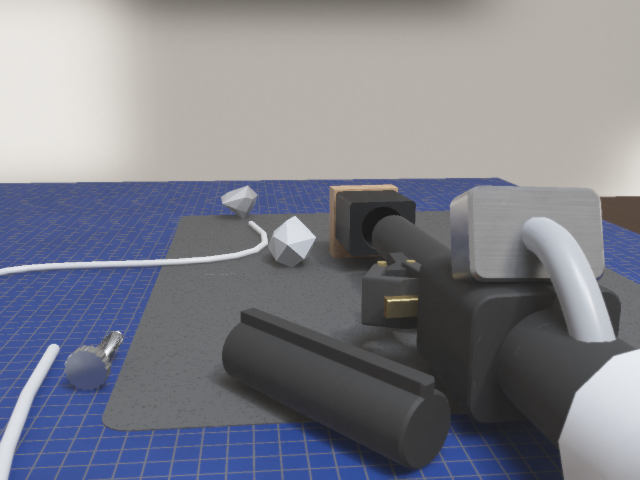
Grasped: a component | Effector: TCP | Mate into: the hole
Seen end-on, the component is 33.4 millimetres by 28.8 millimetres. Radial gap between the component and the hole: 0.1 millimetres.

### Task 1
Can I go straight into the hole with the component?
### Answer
Yes. It's lined up and straight, so slide it straight in.
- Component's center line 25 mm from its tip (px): [403, 244]
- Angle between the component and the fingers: 0.3 deg
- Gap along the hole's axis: 24.9 mm
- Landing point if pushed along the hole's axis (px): [382, 228]
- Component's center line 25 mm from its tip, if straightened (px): [403, 244]
